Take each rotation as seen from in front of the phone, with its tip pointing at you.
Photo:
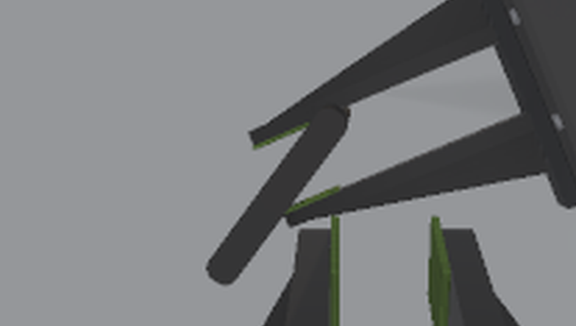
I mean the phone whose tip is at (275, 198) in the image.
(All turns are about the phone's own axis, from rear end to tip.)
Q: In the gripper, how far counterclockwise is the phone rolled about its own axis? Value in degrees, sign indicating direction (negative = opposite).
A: 30

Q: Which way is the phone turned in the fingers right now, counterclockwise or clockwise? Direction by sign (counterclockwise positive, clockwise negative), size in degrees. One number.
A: 30

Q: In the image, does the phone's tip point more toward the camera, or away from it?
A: toward
